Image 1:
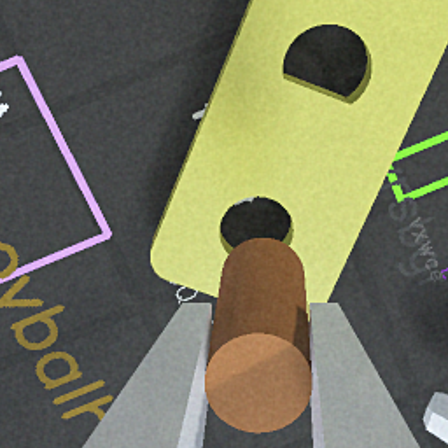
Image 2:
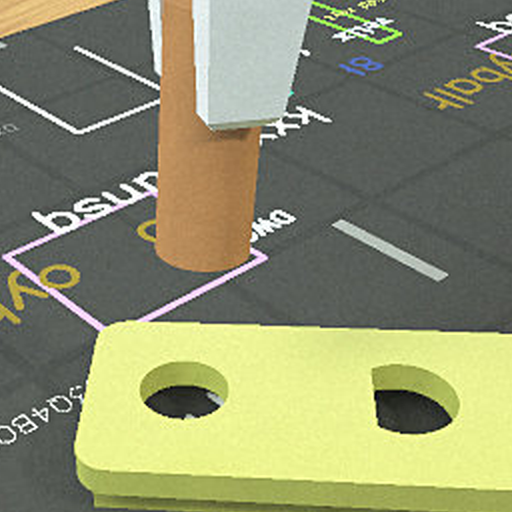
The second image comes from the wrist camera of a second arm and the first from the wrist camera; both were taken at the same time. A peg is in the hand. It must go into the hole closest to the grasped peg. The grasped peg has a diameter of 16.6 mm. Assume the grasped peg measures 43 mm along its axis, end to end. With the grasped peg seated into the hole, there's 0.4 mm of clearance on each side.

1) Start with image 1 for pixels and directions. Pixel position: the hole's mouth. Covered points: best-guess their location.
(256, 231)

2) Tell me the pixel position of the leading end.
(263, 277)

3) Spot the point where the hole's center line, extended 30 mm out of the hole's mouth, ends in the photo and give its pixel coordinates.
(265, 291)

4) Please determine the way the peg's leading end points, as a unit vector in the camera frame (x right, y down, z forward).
[0.00, -0.21, 0.98]

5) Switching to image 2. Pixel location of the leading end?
(202, 249)

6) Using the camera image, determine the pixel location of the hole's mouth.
(184, 389)

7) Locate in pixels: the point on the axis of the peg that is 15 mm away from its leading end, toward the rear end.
(207, 168)

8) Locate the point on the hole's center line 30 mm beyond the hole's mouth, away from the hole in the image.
(183, 259)

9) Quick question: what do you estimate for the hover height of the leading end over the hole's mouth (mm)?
31

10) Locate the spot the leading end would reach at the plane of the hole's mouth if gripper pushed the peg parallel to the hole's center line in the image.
(201, 383)

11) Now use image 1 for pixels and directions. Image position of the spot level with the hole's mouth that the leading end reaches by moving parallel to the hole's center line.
(254, 216)

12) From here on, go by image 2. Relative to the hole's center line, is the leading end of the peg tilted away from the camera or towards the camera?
towards

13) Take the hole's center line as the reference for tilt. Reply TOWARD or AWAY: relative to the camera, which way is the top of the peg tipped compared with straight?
AWAY

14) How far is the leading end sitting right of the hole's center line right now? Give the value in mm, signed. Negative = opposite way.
3

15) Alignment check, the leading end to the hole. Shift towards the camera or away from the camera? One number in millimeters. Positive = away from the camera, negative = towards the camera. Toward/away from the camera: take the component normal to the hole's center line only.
-2

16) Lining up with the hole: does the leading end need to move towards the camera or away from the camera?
towards

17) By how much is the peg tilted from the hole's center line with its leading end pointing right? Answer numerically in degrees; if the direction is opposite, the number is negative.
-3

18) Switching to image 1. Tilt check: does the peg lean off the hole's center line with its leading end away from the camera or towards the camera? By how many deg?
5° away

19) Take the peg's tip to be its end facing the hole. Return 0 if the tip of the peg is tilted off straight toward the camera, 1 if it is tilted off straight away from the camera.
1
